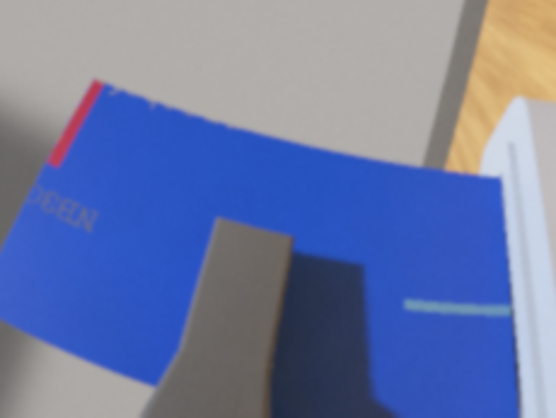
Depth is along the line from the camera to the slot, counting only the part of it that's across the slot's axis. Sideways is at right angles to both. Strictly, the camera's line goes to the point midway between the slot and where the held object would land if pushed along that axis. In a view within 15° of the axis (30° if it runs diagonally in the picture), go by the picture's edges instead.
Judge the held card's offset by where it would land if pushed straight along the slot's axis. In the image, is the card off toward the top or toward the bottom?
Bottom

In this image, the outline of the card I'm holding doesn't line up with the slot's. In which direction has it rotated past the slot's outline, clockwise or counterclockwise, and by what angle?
Clockwise, 2°.

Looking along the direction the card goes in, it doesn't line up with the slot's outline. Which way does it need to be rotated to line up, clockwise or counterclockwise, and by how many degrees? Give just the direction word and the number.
counterclockwise 2

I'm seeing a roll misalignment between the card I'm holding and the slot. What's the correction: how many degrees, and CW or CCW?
2° CCW
